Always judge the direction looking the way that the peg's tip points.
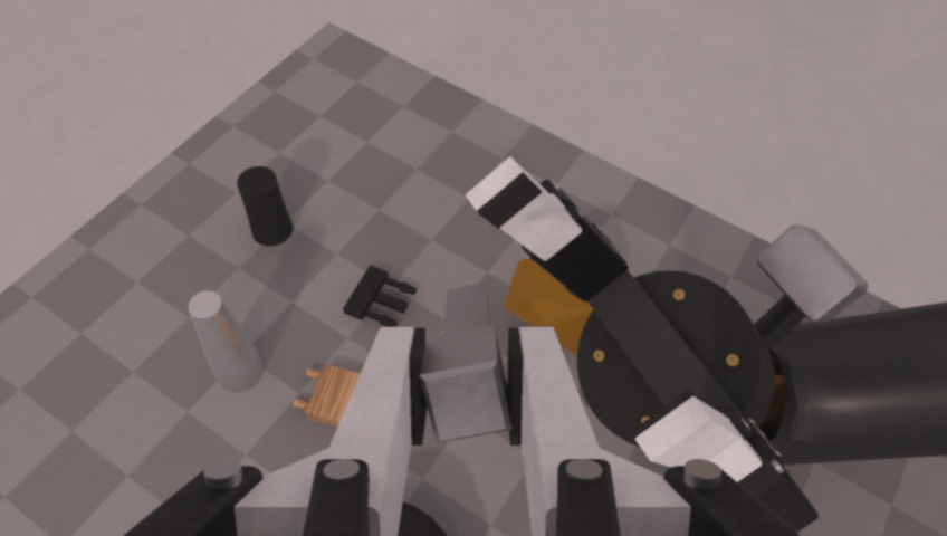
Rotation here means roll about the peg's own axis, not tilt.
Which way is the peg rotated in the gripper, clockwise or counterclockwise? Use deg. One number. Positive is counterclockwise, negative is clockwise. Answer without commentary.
12
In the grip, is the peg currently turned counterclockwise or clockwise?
Counterclockwise
